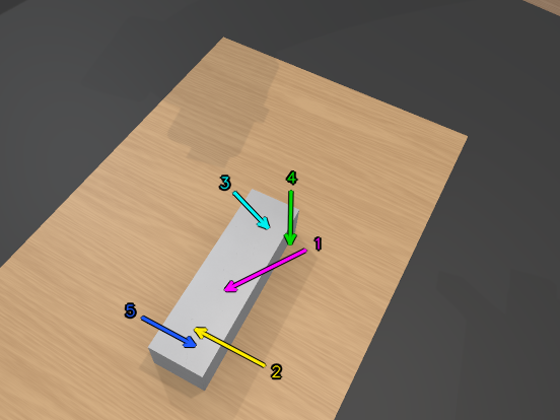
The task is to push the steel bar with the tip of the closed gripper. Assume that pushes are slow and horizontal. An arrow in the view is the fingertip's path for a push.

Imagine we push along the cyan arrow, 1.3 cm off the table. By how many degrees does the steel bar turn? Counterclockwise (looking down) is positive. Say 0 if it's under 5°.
-19
